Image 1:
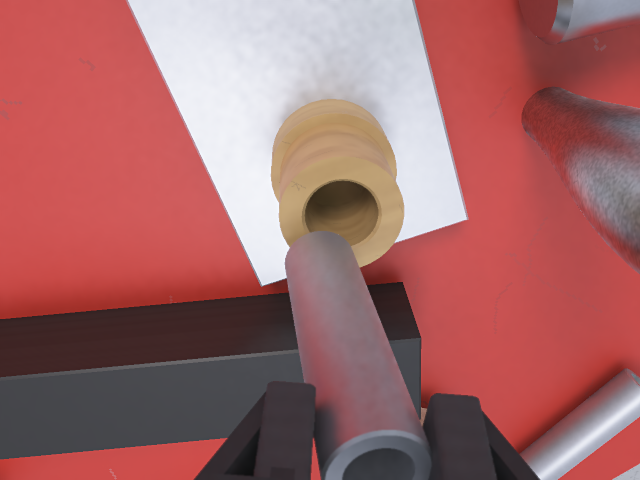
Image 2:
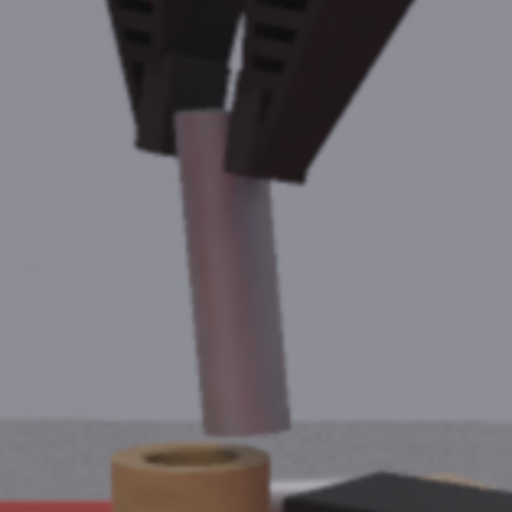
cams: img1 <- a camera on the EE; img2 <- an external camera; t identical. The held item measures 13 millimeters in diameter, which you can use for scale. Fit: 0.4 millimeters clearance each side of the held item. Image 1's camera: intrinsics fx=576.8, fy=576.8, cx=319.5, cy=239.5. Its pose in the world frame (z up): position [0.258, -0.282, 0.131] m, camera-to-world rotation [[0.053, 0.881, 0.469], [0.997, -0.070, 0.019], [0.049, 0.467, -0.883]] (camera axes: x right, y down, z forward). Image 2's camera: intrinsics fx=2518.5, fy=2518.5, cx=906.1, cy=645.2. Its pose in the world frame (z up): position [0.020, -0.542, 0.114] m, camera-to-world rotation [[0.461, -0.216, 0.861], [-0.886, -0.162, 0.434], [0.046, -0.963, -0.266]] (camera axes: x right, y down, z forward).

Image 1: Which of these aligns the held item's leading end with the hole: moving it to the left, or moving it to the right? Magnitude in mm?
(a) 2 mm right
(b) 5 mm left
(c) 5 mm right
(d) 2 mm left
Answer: c
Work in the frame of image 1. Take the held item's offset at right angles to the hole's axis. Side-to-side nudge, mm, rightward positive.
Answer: 5 mm
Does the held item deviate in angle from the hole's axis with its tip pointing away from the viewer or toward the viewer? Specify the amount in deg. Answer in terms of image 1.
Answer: 1 degree toward
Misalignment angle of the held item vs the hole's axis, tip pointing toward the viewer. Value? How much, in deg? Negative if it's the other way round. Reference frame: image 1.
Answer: 1
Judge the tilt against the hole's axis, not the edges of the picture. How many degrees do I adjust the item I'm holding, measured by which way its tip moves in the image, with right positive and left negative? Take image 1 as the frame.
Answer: 5°
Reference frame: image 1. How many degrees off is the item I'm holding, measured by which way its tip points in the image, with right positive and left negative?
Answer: -5°
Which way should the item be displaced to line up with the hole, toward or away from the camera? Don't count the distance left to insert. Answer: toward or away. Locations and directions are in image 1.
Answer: toward
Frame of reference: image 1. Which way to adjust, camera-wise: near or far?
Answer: Near.
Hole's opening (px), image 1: x=341, y=216
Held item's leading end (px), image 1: x=319, y=262
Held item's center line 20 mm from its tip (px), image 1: x=337, y=326
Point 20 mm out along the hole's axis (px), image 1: x=352, y=272
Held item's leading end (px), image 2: x=247, y=430
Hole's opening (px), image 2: x=190, y=456
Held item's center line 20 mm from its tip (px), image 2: x=235, y=299
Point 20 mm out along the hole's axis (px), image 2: x=186, y=325
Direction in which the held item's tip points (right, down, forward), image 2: [0.03, 0.97, 0.22]
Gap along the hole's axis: 3 mm
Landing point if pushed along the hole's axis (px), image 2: x=248, y=453
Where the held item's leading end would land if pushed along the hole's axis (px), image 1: x=318, y=253
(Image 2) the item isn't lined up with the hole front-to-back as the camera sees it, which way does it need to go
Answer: forward, toward the camera
